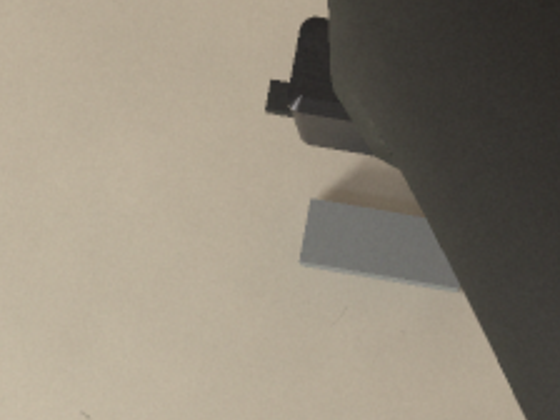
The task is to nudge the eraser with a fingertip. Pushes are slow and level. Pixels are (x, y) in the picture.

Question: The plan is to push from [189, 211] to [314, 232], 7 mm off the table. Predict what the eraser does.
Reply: It slides along with almost no turn.
